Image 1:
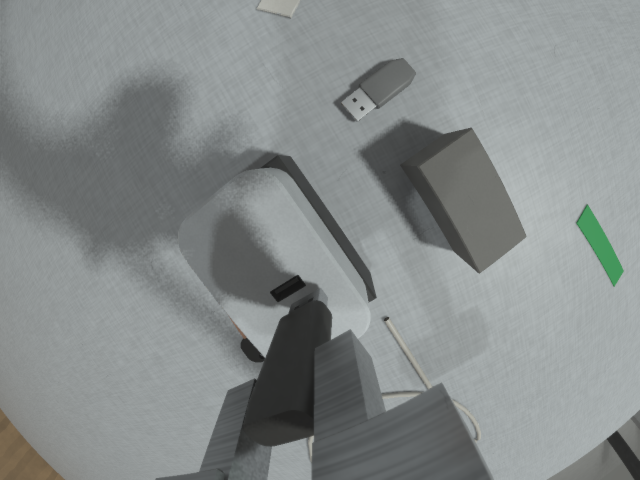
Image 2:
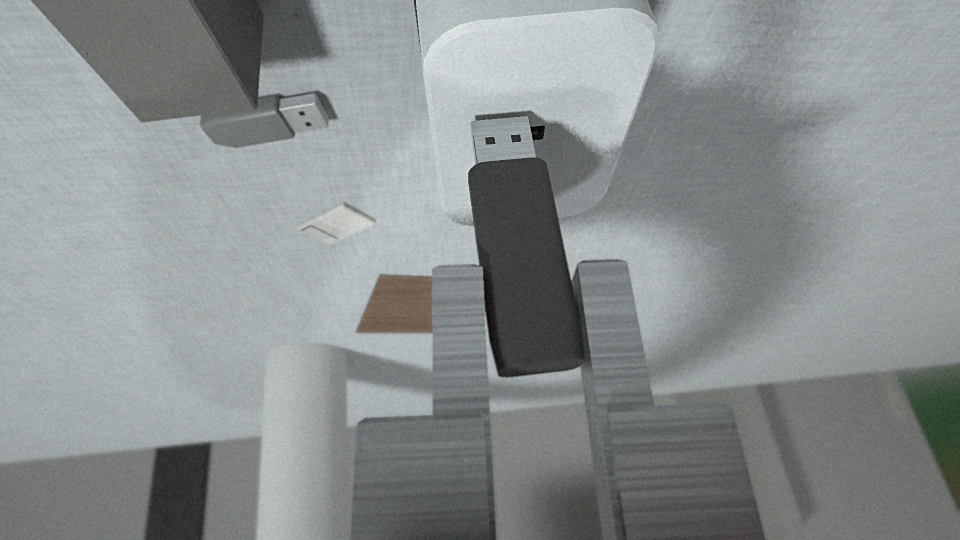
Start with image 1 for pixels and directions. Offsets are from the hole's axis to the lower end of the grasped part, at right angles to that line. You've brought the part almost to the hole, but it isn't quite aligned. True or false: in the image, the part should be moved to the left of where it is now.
True

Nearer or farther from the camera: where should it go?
nearer
